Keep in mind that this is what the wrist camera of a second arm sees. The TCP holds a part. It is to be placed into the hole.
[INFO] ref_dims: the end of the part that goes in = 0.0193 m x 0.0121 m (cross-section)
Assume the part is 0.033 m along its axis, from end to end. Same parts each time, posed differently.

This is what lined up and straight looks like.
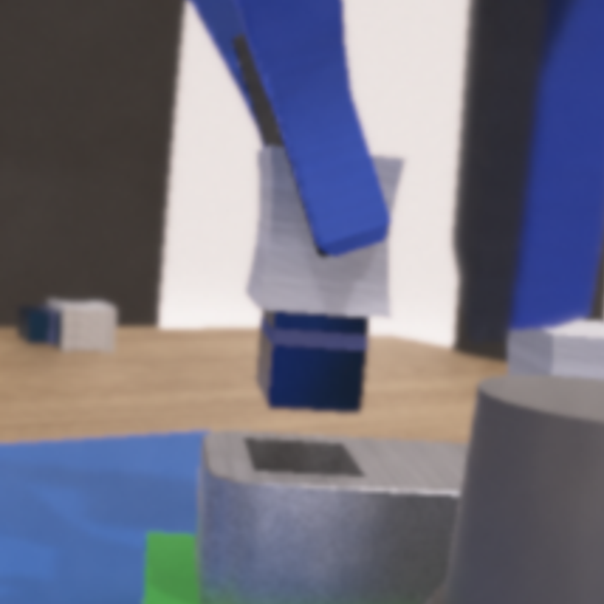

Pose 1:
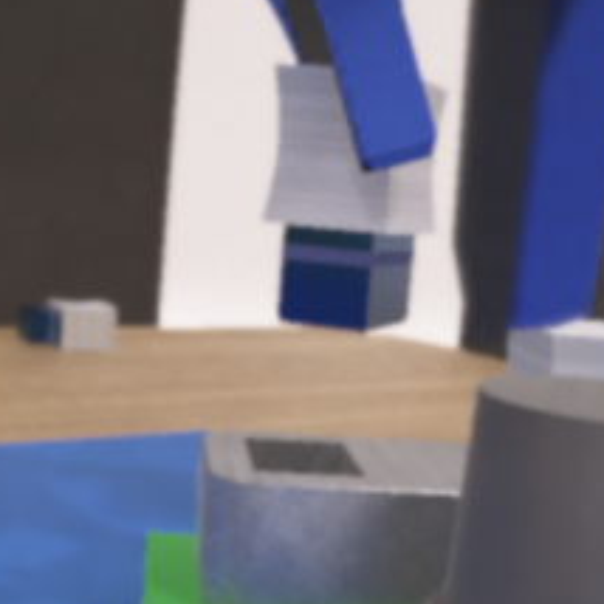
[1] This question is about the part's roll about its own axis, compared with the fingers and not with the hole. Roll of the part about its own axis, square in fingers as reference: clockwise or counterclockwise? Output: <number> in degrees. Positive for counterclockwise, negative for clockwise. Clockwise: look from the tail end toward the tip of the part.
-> -27

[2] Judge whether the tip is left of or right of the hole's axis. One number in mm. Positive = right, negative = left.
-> 4.3

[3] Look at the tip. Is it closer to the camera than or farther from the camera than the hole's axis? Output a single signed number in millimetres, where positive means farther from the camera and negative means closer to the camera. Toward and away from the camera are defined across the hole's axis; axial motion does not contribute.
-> 0.7

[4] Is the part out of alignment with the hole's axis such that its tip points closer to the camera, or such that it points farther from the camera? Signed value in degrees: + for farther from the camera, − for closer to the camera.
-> 0

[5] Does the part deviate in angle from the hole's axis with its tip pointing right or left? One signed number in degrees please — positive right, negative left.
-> 0

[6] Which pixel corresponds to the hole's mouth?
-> x=301, y=456

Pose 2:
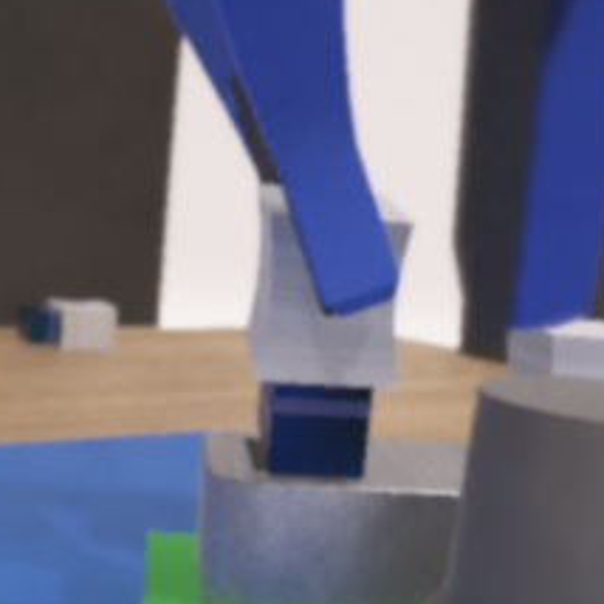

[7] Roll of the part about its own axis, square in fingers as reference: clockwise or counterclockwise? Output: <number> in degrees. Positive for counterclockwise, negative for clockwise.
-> 0

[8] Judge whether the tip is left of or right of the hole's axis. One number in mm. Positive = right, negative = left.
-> 0.7

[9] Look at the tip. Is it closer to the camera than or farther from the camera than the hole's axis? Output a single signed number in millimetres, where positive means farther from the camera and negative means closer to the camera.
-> -6.0

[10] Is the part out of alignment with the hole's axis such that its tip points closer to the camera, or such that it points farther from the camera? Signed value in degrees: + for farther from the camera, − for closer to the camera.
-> 8

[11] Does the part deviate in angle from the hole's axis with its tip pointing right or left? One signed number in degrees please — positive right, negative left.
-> -1

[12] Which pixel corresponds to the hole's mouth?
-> x=301, y=456

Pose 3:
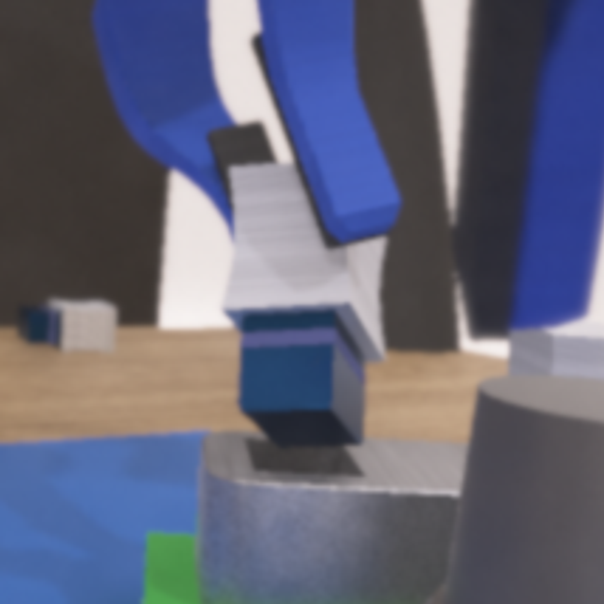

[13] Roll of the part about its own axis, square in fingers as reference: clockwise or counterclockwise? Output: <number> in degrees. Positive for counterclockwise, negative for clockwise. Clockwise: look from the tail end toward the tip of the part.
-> -30

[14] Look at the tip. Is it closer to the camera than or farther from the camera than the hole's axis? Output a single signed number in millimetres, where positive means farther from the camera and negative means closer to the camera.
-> -5.8

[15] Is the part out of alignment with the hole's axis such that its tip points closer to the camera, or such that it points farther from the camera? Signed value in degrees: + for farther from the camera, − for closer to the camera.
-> -26

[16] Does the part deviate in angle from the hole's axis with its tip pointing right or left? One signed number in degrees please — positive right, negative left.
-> 2

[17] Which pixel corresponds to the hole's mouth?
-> x=301, y=456
